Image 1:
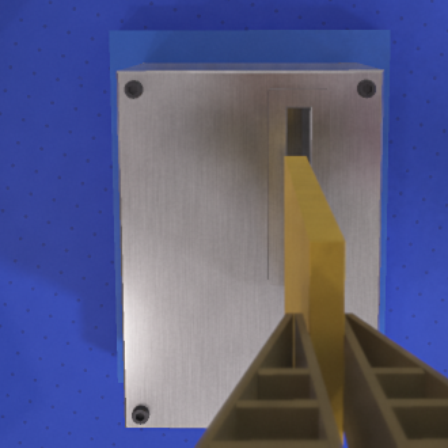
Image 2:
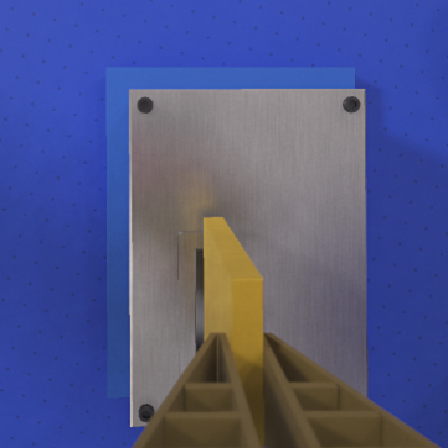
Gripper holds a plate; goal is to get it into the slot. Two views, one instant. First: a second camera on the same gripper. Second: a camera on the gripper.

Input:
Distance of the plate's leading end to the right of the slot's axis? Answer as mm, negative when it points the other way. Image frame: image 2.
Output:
4.7
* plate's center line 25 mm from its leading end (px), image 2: (222, 322)
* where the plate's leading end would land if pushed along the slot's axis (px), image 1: (293, 229)
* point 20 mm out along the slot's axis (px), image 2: (212, 349)
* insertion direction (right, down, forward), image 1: [0.01, -0.09, 1.00]
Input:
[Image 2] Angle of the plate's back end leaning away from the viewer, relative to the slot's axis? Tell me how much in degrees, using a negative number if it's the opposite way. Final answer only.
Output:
0.0
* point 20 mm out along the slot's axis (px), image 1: (305, 209)
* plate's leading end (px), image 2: (213, 292)
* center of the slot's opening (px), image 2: (206, 323)
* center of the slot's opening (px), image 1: (298, 188)
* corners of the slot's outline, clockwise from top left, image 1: (287, 108), (310, 108), (309, 267), (286, 267)
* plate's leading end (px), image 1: (295, 237)
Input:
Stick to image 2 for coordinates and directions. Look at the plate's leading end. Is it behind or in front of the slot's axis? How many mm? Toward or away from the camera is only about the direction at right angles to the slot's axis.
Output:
11.9 mm in front
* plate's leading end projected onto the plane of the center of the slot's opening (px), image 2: (211, 285)
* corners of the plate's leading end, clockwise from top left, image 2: (203, 217), (222, 217), (223, 367), (204, 368)
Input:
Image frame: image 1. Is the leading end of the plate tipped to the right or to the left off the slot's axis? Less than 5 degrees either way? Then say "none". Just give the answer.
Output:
none
